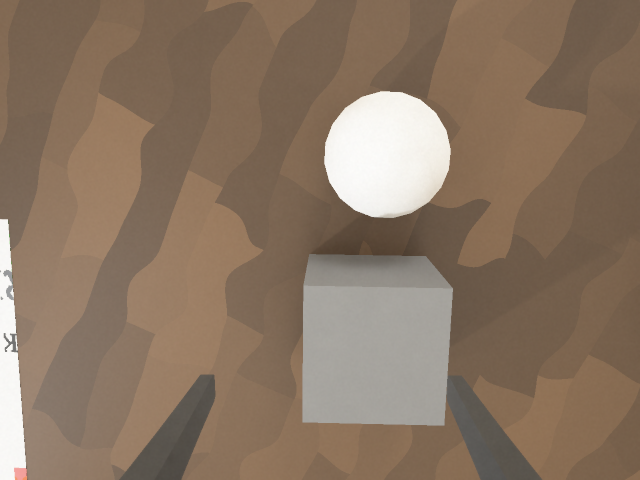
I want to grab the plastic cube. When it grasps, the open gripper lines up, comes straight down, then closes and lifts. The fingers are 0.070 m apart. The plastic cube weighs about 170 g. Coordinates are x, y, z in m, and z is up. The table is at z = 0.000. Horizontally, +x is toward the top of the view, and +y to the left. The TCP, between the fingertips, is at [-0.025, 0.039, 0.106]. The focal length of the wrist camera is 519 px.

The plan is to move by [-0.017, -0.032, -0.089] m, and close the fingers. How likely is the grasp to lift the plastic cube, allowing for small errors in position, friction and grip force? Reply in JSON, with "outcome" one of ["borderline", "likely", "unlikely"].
{"outcome": "unlikely"}

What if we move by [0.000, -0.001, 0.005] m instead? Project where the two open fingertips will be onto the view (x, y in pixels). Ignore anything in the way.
[214, 393] and [454, 394]

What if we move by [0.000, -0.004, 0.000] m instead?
[228, 385] and [460, 386]

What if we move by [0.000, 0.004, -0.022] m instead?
[217, 355] and [420, 356]

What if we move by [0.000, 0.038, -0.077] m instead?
[168, 305] and [324, 305]
